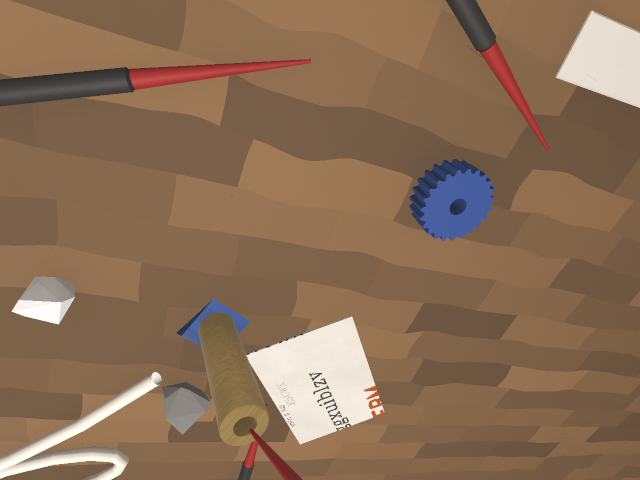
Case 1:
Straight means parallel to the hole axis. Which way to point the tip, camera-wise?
Toward the camera.
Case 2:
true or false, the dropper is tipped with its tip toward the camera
false
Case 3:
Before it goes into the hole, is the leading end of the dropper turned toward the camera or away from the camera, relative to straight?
away
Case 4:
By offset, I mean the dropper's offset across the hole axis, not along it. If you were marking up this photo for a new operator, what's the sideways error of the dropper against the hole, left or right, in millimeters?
Right, 1.2 mm
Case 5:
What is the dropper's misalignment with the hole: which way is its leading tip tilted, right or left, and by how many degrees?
Left, 14 degrees
